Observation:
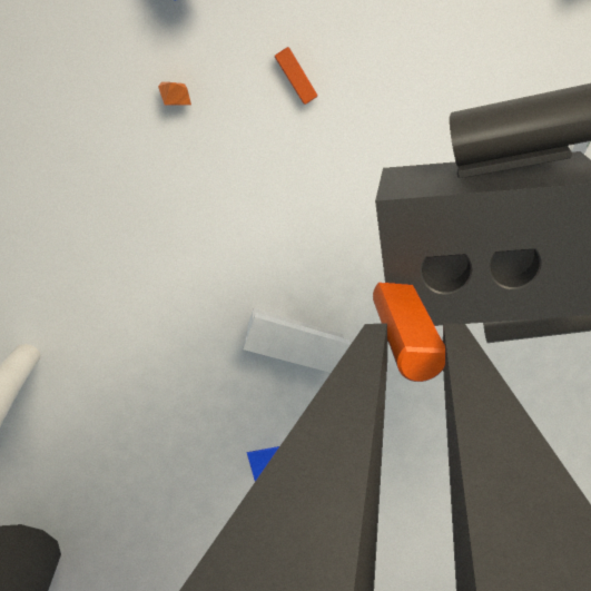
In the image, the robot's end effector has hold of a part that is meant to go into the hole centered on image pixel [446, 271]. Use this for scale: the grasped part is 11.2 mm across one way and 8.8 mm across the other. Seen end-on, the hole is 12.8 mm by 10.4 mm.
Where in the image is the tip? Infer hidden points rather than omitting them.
[393, 293]
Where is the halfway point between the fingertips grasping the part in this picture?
[415, 337]
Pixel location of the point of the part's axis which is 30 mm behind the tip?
[420, 355]
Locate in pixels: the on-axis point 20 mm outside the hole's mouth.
[450, 306]
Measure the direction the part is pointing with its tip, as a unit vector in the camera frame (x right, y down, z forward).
[-0.23, -0.50, 0.83]
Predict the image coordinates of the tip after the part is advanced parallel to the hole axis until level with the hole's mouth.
[393, 289]
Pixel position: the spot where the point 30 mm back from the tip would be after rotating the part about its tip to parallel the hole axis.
[387, 354]
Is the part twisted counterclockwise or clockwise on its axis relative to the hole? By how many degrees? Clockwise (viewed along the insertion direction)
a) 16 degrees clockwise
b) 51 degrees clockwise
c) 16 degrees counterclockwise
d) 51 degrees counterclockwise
a
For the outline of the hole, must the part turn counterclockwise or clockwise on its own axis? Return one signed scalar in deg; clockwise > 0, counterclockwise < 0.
-16
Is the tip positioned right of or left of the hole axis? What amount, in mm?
Left, 14.0 mm
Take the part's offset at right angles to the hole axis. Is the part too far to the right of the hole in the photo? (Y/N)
N
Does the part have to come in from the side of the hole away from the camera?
Yes
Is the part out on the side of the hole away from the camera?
Yes
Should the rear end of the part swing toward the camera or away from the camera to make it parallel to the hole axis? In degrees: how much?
Toward, 1 degree
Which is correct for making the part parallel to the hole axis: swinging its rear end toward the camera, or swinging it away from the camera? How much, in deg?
Toward, 1 degree
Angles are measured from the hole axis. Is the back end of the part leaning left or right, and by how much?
Right, 14°
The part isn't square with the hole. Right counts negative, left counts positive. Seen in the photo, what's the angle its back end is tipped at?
-14°
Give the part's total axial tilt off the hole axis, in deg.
14 degrees
